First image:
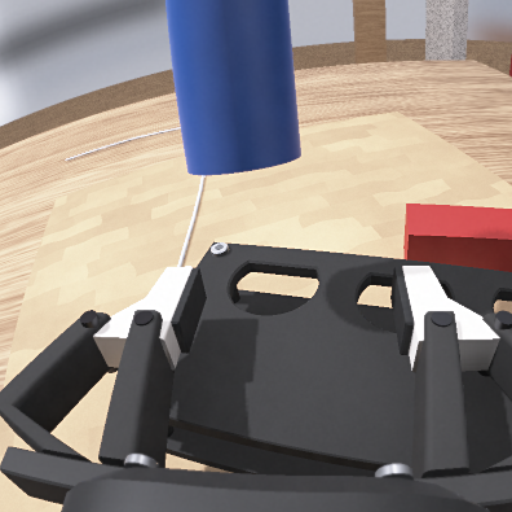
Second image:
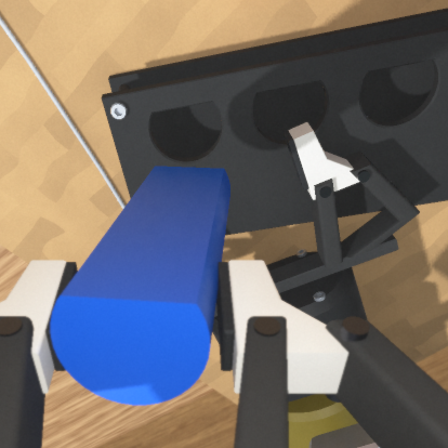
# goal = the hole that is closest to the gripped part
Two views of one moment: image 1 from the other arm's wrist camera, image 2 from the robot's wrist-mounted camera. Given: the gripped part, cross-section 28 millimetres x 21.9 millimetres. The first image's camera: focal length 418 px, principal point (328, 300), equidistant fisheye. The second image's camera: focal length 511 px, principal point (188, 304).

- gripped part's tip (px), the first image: (244, 161)
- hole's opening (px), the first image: (273, 281)
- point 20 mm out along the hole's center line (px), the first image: (263, 227)
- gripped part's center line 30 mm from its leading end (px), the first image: (230, 39)
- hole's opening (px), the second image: (186, 128)
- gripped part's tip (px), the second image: (189, 191)
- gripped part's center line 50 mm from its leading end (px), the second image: (167, 245)
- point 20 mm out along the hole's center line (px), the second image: (186, 150)
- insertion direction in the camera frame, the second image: [0.00, -0.65, 0.76]
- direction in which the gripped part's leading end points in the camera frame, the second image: [0.11, -0.46, 0.88]
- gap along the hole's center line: 42.8 mm
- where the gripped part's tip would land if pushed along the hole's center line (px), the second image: (188, 139)
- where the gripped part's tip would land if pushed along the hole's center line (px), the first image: (269, 290)
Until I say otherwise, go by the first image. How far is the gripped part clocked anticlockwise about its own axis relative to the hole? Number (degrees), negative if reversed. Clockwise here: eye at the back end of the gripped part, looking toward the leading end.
-11
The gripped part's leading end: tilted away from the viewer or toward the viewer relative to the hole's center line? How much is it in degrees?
toward, 14°
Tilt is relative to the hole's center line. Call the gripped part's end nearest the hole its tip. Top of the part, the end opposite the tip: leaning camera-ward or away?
Away
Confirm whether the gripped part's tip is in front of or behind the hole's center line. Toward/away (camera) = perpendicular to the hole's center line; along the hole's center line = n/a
in front
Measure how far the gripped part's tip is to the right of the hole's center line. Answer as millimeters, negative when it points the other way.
-1.7
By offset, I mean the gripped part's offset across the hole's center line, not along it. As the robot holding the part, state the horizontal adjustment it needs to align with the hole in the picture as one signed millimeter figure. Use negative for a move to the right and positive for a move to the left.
-1.7 mm
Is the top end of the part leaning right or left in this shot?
Right.
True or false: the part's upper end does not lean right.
false
